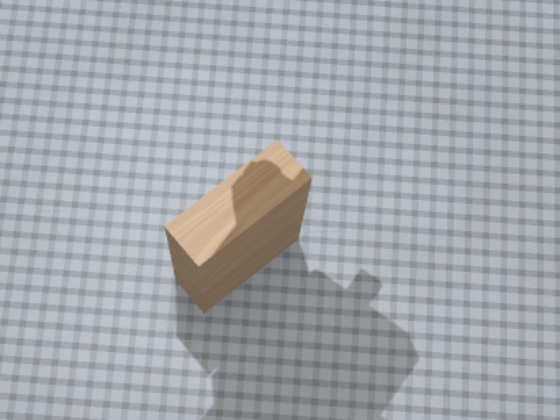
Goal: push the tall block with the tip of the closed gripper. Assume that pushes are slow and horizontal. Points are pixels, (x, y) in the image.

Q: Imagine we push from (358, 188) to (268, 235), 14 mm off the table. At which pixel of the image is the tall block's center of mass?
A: (238, 233)

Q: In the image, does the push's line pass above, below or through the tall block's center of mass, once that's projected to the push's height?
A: Through it

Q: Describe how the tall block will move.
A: It slides along with almost no turn.
